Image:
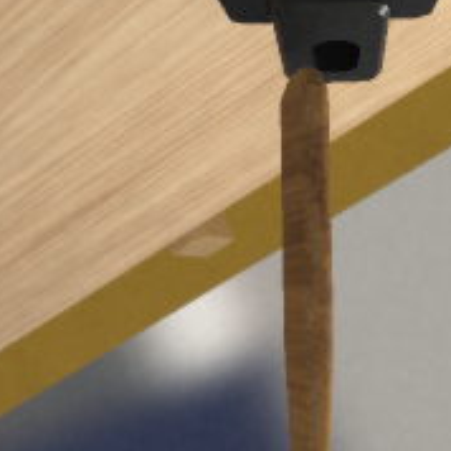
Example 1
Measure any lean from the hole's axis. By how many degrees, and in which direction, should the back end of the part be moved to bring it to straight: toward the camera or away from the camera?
2.4°, toward the camera

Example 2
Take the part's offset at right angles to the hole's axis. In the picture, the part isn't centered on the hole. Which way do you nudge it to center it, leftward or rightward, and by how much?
Rightward, 6.0 mm

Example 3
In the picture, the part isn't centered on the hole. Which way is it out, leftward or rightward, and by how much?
Leftward, 6.0 mm

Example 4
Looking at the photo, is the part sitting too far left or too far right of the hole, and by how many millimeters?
Too far left, 6.0 mm
